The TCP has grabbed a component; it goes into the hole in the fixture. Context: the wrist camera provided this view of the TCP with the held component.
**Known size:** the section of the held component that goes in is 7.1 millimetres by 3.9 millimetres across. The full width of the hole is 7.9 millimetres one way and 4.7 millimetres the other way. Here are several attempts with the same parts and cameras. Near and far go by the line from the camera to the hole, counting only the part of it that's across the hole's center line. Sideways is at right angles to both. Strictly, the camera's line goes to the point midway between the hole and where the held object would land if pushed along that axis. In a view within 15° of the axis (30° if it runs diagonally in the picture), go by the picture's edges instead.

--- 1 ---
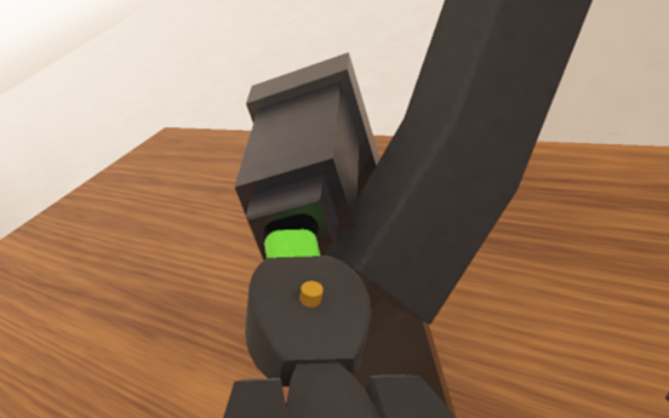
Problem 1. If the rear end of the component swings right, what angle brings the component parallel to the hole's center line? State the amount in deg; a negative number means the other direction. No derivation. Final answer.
-13
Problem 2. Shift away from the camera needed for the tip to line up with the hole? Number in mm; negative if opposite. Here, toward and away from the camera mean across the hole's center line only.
-0.2
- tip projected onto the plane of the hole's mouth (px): (291, 232)

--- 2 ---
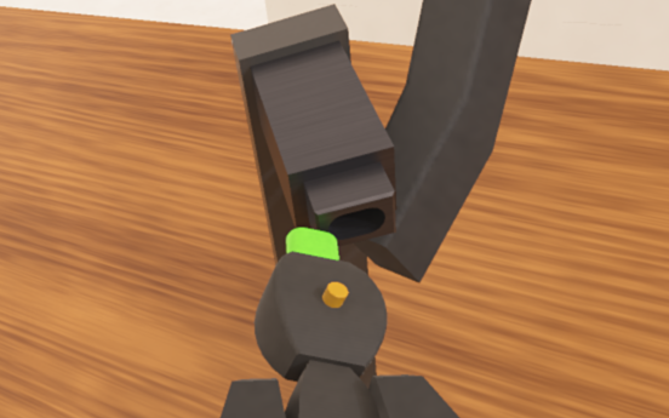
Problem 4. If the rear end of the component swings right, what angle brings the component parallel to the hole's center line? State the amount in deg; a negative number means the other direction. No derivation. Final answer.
9
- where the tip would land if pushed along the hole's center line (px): (309, 236)

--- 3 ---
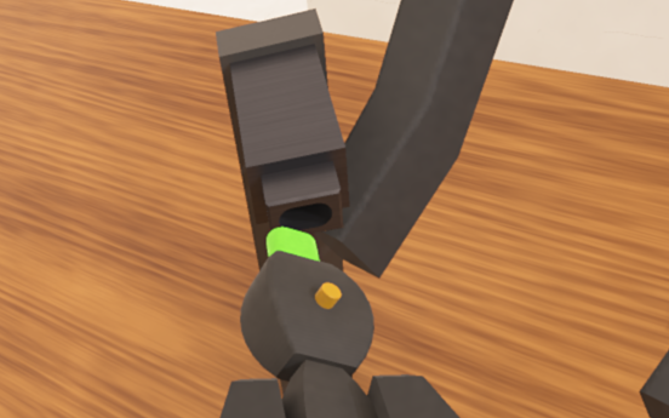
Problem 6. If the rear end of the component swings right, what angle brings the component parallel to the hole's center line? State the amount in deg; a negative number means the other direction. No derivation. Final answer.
0
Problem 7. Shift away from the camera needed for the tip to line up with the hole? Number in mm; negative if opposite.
4.1
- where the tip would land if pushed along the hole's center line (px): (282, 201)

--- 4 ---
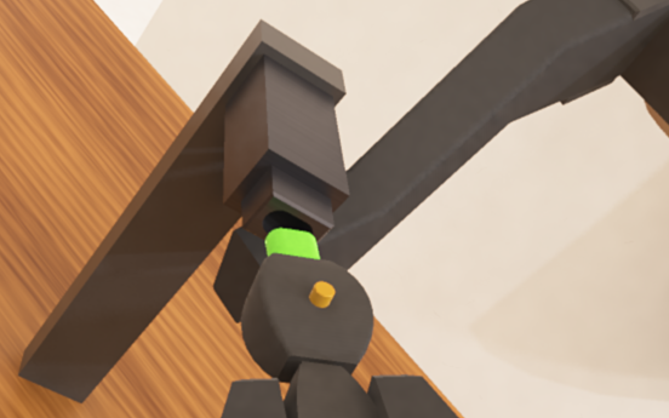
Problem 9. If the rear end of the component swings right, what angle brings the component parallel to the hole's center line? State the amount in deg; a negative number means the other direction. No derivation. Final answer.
-5
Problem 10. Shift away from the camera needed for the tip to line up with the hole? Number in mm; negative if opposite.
1.6
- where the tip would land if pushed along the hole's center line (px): (288, 219)

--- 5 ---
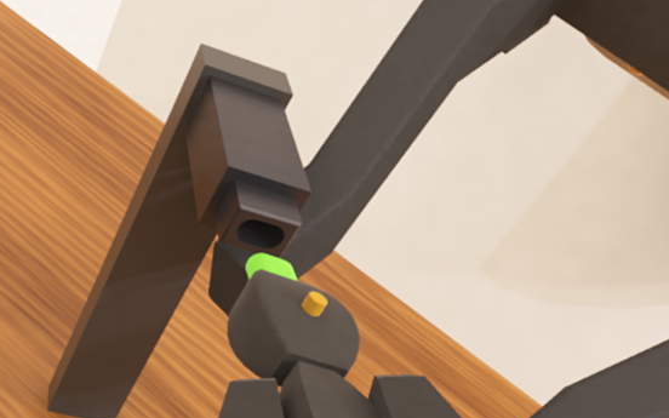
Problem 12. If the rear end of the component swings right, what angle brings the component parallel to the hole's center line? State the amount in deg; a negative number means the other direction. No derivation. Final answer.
-4
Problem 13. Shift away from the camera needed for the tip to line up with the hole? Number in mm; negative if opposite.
3.7
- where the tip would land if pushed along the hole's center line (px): (256, 215)

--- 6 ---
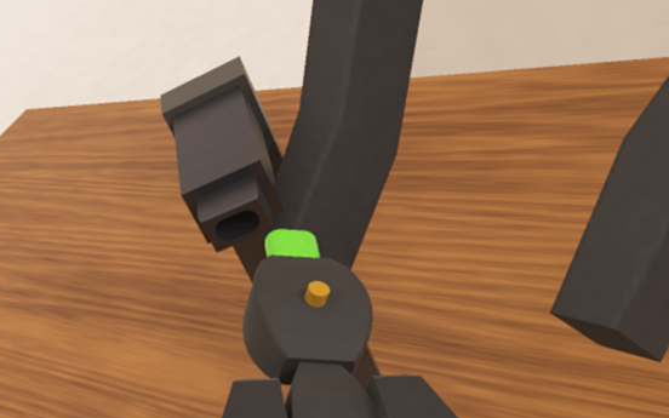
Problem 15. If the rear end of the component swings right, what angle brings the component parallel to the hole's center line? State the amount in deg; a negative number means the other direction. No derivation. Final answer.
3
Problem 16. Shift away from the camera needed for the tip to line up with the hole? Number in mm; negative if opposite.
10.5
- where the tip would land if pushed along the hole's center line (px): (268, 161)

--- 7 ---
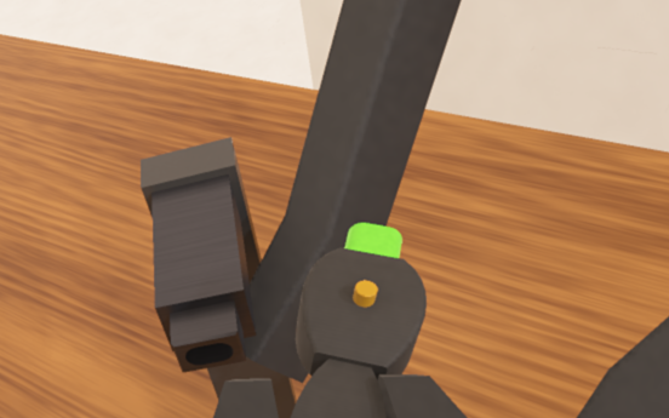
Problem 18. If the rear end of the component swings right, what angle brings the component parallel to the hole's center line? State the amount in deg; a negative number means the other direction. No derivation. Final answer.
19
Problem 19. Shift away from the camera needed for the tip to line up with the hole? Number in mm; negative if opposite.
20.9
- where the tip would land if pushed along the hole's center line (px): (372, 226)

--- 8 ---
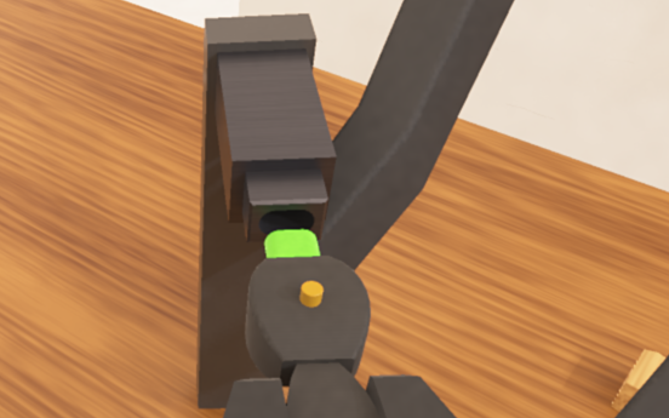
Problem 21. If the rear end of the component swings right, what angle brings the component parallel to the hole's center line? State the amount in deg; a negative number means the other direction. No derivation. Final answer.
0
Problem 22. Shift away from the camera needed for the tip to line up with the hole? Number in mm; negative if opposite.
0.0
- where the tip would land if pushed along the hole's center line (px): (286, 222)
